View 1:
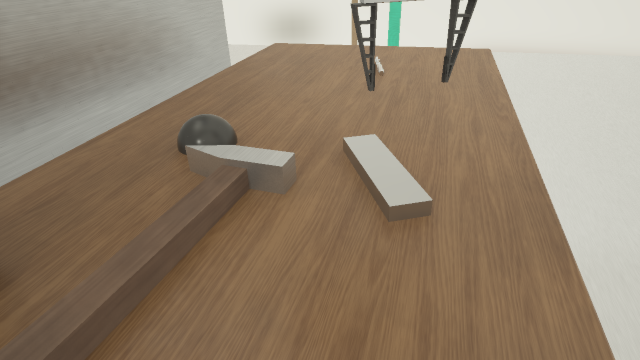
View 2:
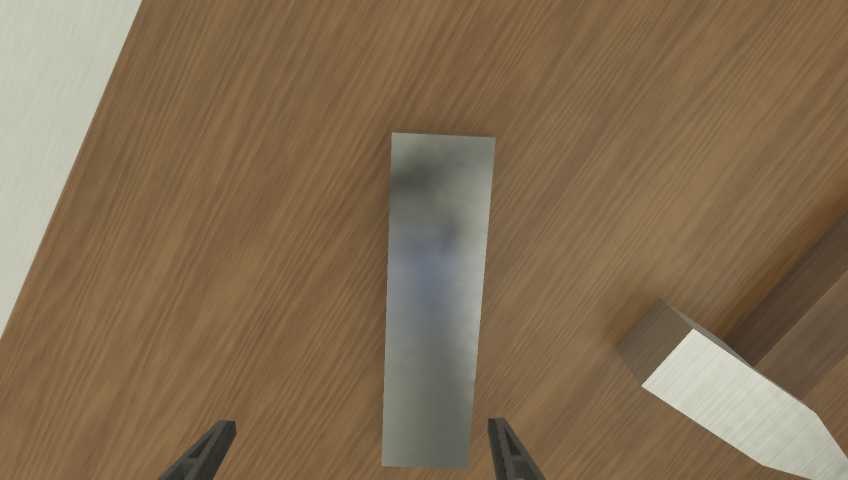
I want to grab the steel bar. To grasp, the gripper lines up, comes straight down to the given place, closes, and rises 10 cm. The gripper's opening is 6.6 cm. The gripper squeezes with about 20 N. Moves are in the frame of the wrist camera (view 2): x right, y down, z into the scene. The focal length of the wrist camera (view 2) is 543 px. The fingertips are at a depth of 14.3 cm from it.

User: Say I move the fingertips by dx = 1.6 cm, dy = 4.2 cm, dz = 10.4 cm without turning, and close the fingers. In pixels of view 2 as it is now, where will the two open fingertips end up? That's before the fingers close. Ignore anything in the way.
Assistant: (351, 440) and (496, 438)

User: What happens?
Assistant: It swings in the fingers, since they grip too far from its center of mass.

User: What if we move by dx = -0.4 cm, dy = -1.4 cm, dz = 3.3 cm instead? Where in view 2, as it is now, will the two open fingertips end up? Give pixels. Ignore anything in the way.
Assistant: (261, 348) and (464, 346)
